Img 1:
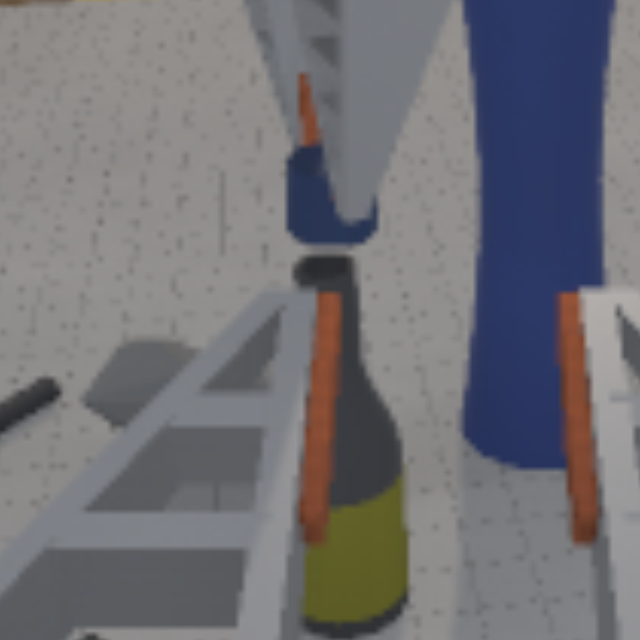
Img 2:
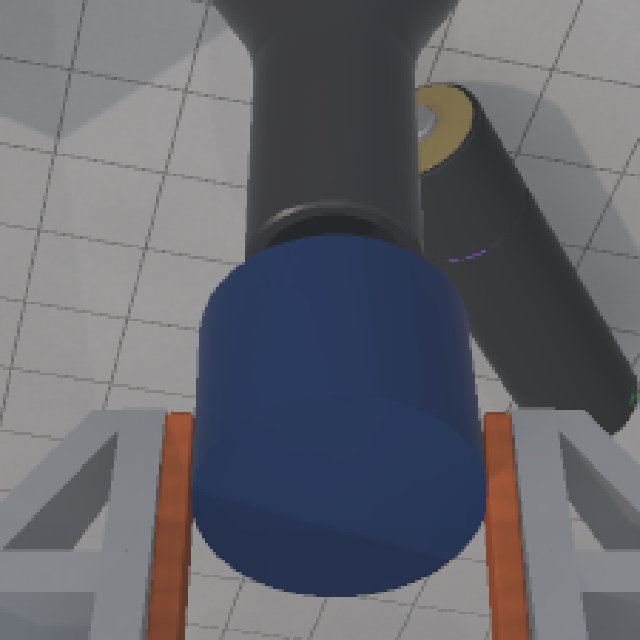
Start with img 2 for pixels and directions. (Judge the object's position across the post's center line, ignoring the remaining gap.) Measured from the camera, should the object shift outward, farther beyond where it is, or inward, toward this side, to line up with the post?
Outward

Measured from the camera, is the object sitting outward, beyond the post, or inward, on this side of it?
Inward

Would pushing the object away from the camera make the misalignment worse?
No

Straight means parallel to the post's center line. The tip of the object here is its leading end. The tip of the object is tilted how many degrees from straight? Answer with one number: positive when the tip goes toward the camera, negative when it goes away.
-5°

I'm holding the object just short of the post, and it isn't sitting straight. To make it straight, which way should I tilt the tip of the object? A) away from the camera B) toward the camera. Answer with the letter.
B

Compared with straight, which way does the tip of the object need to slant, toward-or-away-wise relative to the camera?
Toward the camera
